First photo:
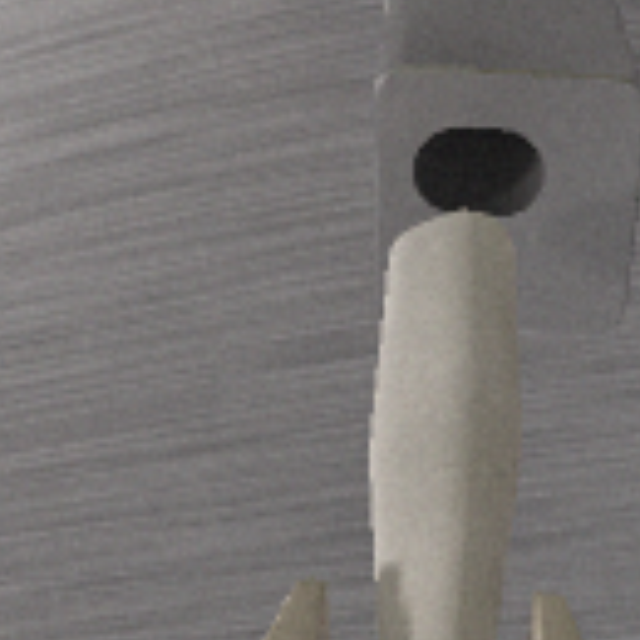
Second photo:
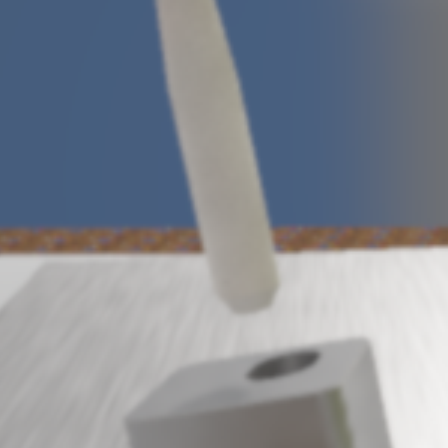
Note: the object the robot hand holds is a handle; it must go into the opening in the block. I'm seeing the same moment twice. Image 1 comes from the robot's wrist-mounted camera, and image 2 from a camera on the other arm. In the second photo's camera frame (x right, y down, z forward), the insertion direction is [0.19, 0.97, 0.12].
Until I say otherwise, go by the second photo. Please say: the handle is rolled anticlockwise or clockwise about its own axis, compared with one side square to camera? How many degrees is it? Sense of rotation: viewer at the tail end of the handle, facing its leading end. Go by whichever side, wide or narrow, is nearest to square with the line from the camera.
10° anticlockwise
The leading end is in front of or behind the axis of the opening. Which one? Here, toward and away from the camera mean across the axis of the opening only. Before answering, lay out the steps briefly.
The second photo: leading end at (251, 308), opening at (283, 365)
The first photo: leading end at (451, 242), opening at (479, 172)
Let g be the gap along the axis, d the offset away from the second photo's camera, and s the offset to the right in the second photo
s ≈ -3.5 mm
In the second photo it looks 11.6 mm out along the axis: 0.97 g + 0.23 d = 11.6
In the first photo it looks -3.7 mm across the axis (right is positive): -0.97 d - 0.24 s = -3.7
Solving: g = 10.8 mm, d = 4.7 mm
Final answer: Behind
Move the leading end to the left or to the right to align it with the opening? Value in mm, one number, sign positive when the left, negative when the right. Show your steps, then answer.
Leading end at (251, 308), opening at (283, 365)
Gap along the axis ≈ 10.8 mm
Pushed straight in, it lands at (263, 364)
Its miss has a component of 19.2 px to the left
Scale that way ≈ 5.42 px/mm
Offset = 19.2 / 5.42 = 3.5 mm
Final answer: -3.5
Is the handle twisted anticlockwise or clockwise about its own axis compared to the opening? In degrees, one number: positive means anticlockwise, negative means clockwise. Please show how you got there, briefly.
Across its leading end, its midline runs from (233, 313) to (269, 303)
Matched to the opening, that would run from (233, 311) to (269, 305)
So it's rolled about 28° anticlockwise
Final answer: 28
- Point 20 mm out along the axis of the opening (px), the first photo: (480, 246)
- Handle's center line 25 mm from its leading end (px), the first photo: (448, 350)
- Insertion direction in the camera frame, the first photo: [0.13, -0.71, 0.70]
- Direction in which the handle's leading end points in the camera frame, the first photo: [0.13, -0.71, 0.70]
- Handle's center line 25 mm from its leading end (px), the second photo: (223, 178)
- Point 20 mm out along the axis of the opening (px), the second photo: (261, 260)
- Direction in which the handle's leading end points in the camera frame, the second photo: [0.19, 0.97, 0.12]
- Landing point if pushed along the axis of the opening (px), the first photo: (452, 203)
